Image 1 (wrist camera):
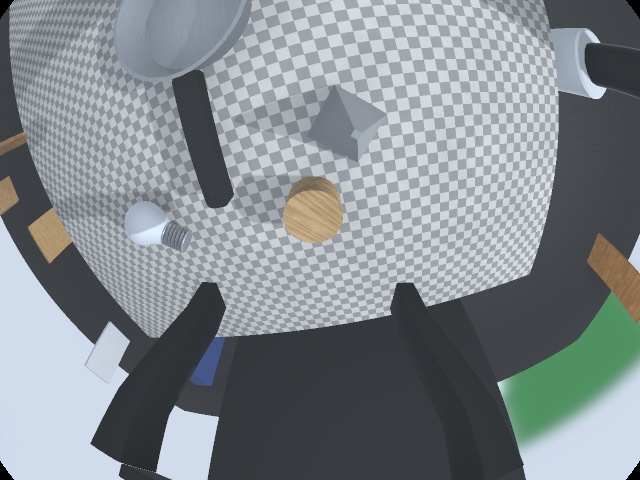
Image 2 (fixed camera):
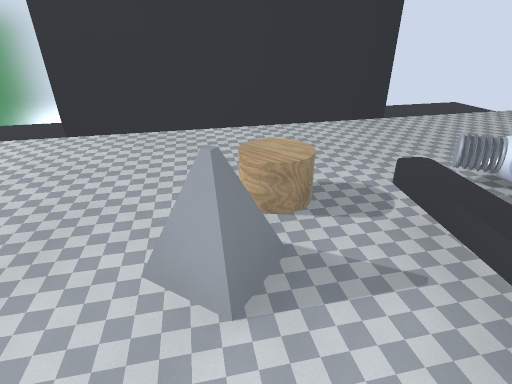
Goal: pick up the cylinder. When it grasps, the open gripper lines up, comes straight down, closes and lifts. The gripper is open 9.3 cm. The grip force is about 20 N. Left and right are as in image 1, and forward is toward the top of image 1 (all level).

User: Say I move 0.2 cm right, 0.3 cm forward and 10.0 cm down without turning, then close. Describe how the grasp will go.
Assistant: It's held firmly, and lifts cleanly.

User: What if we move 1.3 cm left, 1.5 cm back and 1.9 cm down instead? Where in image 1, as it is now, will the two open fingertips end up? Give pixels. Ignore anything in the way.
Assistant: (218, 288) and (361, 290)

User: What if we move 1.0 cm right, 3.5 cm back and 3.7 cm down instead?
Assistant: (261, 292) and (386, 291)

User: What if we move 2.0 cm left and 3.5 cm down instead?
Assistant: (210, 257) and (350, 257)

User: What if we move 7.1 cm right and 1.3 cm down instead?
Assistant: (350, 283) and (487, 275)
